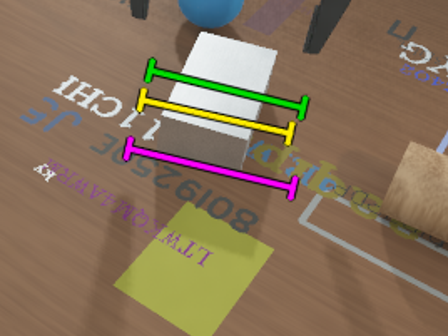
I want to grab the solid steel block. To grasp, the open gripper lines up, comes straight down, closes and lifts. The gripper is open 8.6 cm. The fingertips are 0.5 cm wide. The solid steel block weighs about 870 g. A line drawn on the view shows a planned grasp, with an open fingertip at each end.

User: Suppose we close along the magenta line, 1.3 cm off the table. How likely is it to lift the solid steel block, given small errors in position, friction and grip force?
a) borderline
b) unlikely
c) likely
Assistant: b
